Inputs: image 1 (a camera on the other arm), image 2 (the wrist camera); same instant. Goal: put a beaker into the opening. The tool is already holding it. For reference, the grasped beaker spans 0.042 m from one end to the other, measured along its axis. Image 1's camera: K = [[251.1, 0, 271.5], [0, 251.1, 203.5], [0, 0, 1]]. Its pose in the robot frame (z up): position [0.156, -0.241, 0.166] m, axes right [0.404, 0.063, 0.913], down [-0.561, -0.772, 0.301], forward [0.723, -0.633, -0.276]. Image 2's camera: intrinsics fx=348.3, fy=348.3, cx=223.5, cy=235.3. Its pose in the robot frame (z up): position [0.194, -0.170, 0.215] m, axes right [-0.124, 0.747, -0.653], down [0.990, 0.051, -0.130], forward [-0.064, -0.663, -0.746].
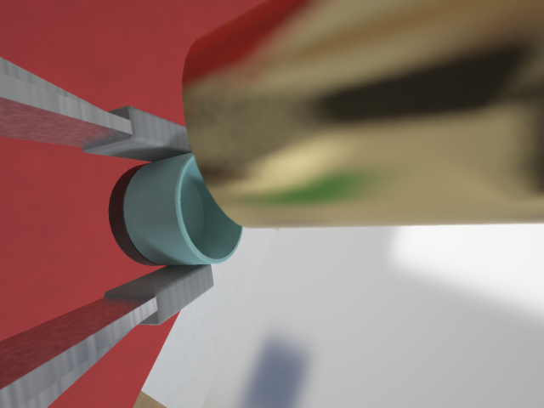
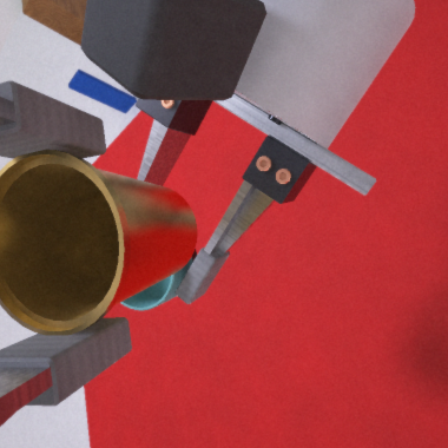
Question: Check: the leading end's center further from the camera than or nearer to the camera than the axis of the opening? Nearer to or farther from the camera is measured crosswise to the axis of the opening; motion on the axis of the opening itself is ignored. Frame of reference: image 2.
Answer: Nearer
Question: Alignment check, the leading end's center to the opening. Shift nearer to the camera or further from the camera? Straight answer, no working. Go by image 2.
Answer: Further
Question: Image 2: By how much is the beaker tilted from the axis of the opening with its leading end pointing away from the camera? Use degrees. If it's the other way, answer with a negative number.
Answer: 0
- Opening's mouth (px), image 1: [217, 206]
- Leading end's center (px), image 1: [246, 138]
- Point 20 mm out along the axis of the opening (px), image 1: [279, 197]
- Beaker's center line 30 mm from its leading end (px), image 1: [477, 82]
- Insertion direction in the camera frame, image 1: [-0.92, 0.12, 0.37]
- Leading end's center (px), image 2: [155, 231]
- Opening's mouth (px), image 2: [136, 269]
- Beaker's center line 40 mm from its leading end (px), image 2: [53, 243]
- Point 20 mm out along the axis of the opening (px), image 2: [104, 279]
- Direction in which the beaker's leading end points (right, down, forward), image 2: [0.33, -0.07, 0.94]
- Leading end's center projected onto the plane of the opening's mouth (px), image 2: [189, 228]
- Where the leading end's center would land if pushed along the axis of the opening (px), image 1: [130, 166]
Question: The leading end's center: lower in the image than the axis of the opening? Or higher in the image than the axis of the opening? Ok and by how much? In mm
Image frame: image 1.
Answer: Higher, 12.8 mm
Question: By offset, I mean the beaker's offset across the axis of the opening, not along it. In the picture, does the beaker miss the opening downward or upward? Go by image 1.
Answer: It misses upward in the picture.
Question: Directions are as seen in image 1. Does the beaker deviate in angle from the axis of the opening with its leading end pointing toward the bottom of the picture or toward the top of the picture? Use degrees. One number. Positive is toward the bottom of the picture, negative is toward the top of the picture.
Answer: 0
